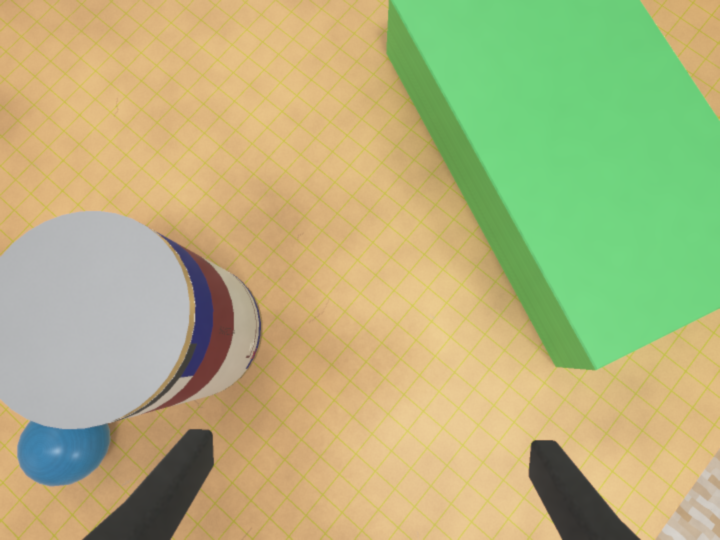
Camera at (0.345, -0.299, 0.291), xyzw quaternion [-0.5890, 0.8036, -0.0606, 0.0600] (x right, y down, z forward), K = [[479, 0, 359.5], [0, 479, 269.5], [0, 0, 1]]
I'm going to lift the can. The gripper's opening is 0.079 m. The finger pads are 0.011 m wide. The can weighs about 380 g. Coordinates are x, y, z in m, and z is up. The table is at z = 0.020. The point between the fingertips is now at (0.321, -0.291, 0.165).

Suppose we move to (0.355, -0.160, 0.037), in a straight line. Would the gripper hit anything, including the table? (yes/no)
yes

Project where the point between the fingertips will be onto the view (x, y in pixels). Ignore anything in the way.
(110, 414)

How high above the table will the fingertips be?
0.017 m

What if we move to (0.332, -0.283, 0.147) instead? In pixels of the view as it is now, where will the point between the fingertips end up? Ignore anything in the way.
(330, 411)

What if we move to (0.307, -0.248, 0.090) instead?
(276, 482)

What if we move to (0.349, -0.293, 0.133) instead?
(349, 344)

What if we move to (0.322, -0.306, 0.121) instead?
(412, 410)
